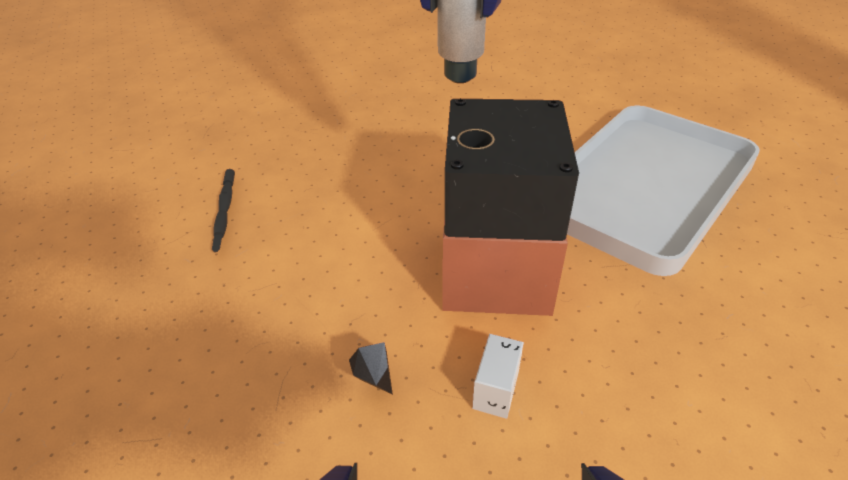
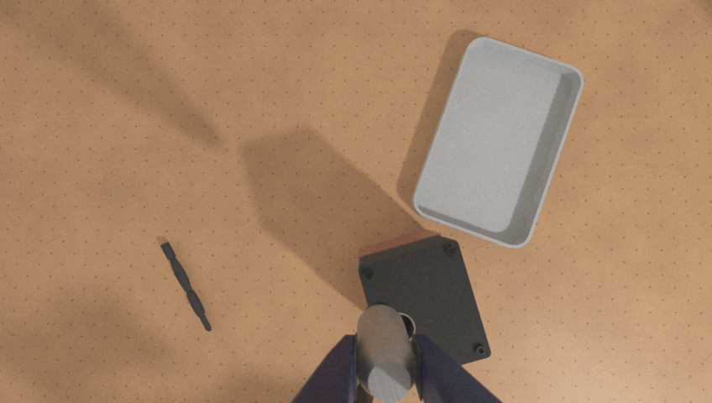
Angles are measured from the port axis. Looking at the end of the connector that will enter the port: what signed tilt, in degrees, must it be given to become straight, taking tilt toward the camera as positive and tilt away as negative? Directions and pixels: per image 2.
-5°

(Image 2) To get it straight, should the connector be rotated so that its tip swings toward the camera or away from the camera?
Away from the camera

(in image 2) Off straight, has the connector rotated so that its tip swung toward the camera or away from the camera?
Toward the camera

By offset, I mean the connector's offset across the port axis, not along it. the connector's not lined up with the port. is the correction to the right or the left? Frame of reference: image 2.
to the right

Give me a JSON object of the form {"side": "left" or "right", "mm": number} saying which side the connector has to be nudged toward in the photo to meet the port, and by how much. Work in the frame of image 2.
{"side": "right", "mm": 9.3}

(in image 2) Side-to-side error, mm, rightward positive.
-9.3 mm

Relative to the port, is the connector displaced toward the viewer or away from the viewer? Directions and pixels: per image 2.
Toward the viewer
